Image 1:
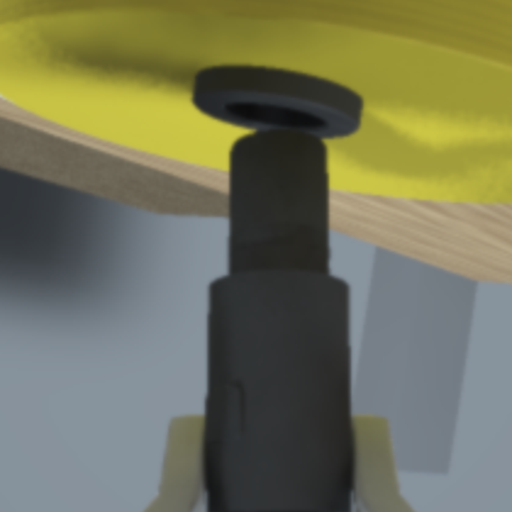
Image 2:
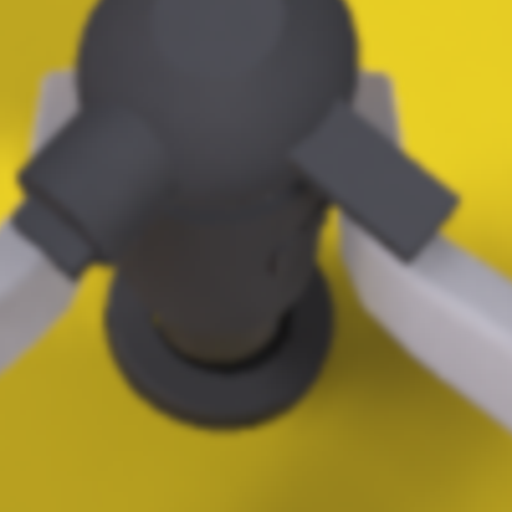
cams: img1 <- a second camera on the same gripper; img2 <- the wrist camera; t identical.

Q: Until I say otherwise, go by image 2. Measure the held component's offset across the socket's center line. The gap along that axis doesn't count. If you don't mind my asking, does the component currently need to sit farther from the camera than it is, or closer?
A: farther
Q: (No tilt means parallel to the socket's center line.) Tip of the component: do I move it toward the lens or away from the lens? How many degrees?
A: Toward the lens, 13°
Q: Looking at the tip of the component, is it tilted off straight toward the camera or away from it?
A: Away
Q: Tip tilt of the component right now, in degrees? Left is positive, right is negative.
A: -5°
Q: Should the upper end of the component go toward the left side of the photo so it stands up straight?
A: No
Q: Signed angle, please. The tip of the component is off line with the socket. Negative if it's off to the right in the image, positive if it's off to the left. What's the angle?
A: -5°
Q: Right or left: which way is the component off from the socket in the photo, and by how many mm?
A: Left, 0.7 mm
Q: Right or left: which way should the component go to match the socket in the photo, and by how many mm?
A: Right, 0.7 mm
